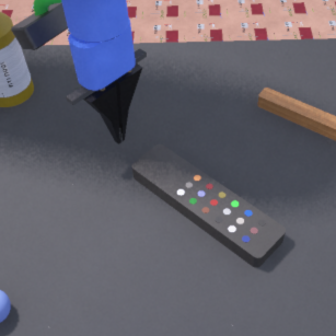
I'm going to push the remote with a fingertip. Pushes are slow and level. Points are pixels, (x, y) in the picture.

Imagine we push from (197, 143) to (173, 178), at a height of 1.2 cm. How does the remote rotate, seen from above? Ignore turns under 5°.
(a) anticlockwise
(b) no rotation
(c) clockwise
a
